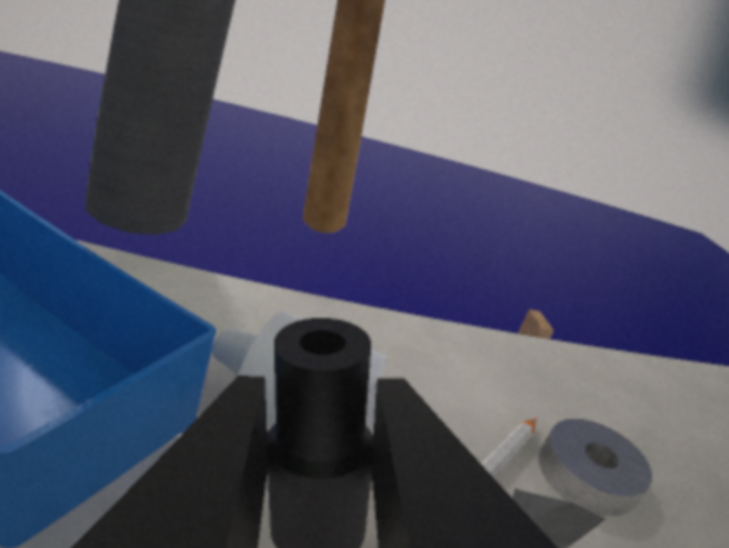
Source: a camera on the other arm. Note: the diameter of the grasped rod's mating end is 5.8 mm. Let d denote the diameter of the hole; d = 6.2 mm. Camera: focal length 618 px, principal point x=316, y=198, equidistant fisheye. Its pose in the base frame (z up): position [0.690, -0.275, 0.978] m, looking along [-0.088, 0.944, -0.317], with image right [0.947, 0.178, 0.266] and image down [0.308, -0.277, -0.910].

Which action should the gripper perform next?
Tilt the grasped rod's rear end 7.9° left, pivoting on its tip. Move the grasped rod 6.8 mm towards the camera. Then slide it straight in.
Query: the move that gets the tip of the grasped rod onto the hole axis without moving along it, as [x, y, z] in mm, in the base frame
[1.4, -6.6, 0.0]
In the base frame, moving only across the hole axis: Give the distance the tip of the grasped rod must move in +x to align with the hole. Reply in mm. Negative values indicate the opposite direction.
1.4
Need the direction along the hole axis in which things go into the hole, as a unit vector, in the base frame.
[0.25, 0.05, -0.97]
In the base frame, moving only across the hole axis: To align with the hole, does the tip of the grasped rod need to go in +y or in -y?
-y
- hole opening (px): x=322, y=342
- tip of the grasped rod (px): x=322, y=227
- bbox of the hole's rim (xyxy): [299, 330, 346, 355]
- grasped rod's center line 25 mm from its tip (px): x=354, y=39
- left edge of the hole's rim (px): x=299, y=341
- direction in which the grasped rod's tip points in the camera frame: [-0.15, 0.93, 0.33]
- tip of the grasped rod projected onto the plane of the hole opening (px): x=321, y=316
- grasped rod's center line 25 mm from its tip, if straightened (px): x=326, y=36
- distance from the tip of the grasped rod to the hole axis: 6.8 mm
